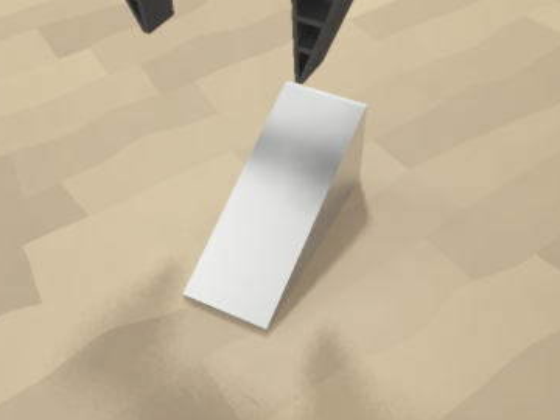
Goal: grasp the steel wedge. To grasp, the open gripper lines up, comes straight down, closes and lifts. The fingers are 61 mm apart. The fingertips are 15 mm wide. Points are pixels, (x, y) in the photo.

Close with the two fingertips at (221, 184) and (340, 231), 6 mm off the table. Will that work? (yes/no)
yes
